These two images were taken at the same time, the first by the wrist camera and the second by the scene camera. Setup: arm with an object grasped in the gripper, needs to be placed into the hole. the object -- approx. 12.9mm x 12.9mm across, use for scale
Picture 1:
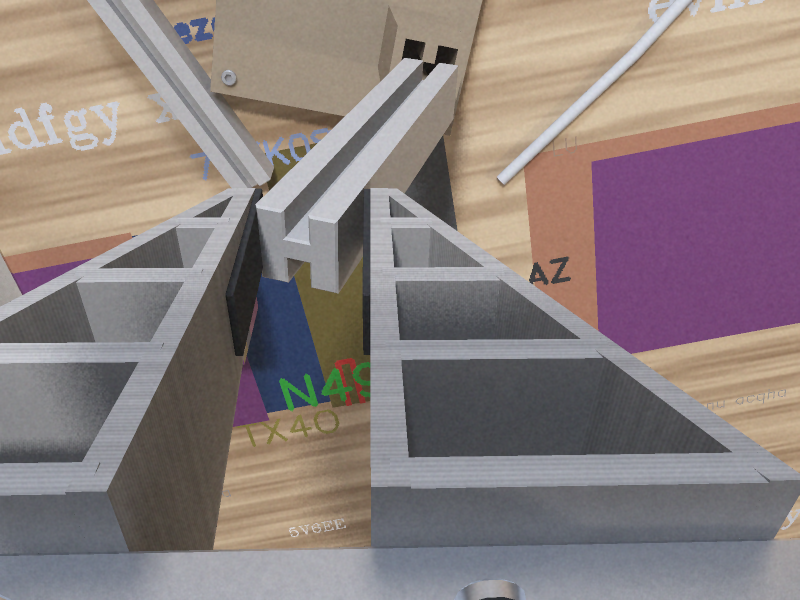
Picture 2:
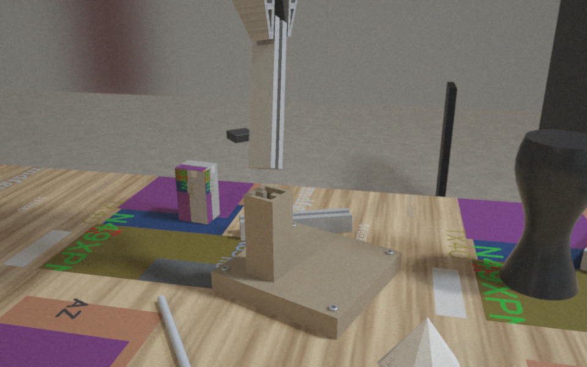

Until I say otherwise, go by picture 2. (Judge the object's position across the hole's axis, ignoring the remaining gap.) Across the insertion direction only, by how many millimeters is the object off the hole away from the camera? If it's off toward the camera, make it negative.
+1 mm

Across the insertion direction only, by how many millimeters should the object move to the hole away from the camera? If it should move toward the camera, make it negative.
-1 mm

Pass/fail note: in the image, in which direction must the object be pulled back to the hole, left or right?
Right

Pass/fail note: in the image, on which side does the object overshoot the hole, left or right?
Left

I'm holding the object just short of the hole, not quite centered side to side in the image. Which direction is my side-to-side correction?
Rightward.

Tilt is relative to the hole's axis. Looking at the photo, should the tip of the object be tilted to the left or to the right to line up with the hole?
To the right.

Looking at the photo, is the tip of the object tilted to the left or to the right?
To the left.

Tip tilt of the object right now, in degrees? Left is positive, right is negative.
+3°

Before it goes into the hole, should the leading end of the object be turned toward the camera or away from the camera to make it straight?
away

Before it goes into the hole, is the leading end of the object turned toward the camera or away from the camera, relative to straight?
toward
